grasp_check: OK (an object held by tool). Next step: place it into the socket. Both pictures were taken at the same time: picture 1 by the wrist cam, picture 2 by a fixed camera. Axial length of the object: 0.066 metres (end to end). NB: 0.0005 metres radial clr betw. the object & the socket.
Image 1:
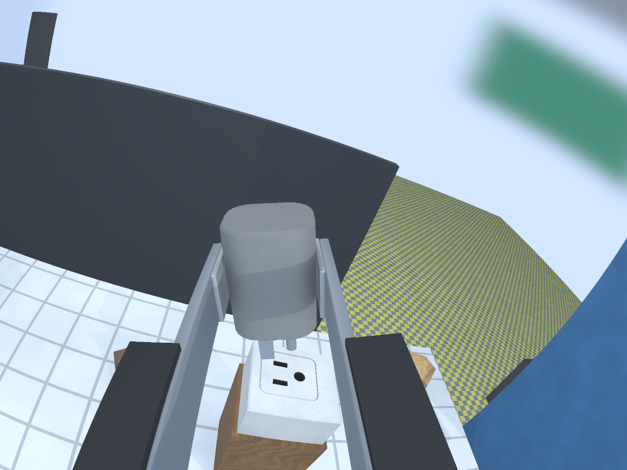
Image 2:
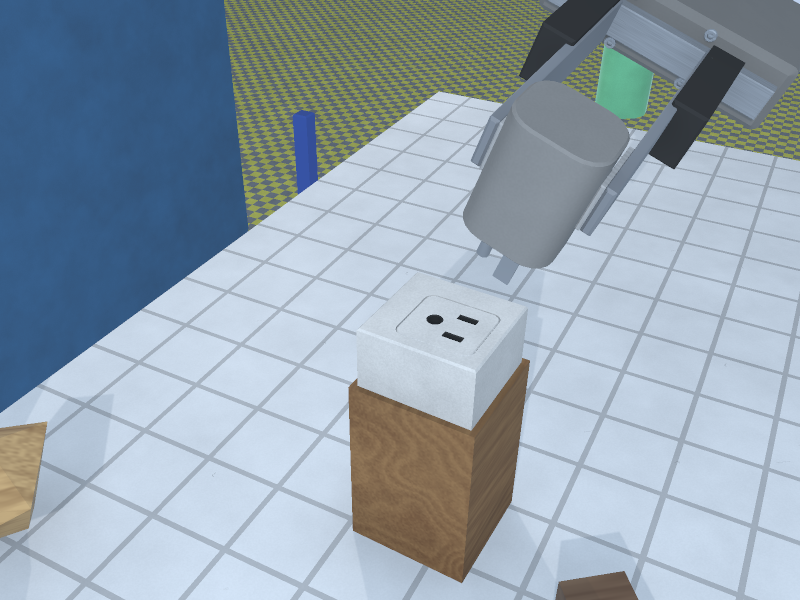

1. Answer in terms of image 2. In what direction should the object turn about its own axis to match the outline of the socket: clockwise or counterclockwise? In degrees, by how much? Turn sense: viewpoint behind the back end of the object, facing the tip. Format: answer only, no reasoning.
0°
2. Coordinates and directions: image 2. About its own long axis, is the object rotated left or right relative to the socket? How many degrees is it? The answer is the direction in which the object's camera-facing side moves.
0°
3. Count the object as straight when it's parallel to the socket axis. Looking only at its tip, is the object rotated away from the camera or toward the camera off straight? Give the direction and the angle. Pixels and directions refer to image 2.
Away from the camera, 15°
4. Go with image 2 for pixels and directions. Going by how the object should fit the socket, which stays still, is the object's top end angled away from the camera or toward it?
The top end is angled 15 degrees toward the camera.
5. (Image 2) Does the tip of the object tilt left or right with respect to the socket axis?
Left
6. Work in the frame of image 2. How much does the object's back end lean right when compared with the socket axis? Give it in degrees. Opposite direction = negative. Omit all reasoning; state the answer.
16
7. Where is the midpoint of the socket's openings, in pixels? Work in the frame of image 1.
(289, 374)
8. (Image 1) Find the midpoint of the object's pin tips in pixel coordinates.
(279, 348)
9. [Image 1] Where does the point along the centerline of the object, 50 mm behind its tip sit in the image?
(270, 254)
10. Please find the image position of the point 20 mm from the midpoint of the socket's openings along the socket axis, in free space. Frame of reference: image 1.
(301, 353)
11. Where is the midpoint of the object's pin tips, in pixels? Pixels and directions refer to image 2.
(495, 262)
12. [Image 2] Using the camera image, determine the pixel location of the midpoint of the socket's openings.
(448, 324)
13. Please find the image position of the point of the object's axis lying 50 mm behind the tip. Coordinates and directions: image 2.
(551, 160)
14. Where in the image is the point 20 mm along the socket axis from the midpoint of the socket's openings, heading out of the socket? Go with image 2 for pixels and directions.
(450, 280)
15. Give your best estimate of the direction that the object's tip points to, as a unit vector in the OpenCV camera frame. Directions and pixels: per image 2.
[-0.26, 0.60, 0.75]
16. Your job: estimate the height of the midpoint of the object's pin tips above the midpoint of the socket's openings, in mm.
28.2 mm
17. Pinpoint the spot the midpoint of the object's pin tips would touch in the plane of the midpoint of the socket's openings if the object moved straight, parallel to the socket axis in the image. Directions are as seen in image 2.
(490, 325)
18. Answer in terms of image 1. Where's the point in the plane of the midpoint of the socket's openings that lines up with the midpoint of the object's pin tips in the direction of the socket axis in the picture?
(264, 381)
